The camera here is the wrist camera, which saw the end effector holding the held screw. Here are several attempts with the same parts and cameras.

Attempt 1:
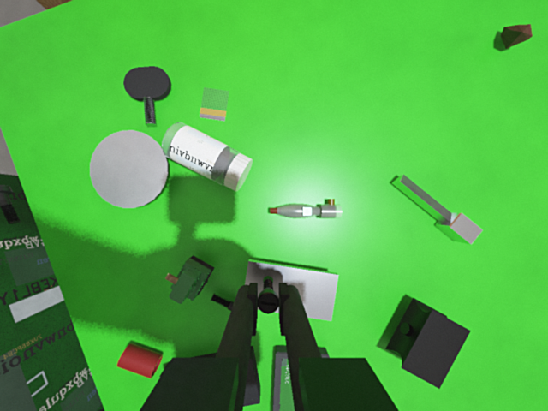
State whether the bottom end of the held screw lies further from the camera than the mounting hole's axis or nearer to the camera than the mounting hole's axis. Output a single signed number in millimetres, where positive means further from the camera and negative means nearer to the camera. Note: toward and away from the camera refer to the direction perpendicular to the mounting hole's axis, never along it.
0
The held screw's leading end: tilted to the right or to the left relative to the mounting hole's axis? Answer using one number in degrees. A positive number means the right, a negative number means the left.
0
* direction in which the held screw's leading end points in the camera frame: [0.00, 0.01, 1.00]

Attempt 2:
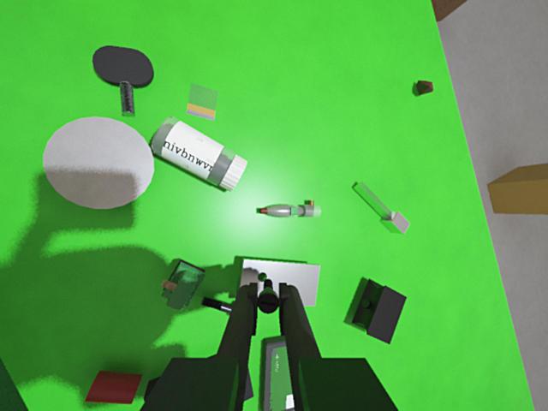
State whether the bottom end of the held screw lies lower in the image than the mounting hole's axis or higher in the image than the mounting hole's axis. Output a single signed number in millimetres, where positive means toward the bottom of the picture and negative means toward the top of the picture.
0
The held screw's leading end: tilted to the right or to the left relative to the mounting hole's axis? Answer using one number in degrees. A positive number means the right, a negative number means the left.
18
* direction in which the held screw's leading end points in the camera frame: [0.00, 0.00, 1.00]
